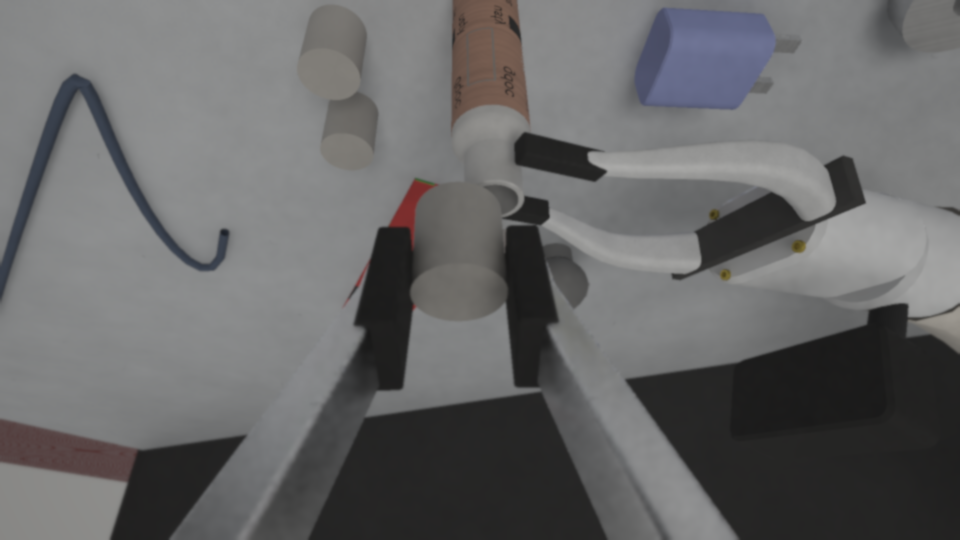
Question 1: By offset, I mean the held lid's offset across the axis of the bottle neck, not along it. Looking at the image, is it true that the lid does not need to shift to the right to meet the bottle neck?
No
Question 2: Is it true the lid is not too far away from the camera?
Yes
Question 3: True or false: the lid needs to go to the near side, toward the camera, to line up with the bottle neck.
False
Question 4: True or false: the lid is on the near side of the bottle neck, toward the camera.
True
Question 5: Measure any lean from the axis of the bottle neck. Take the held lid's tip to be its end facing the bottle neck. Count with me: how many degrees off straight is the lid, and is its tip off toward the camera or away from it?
7.7 degrees, away from the camera.
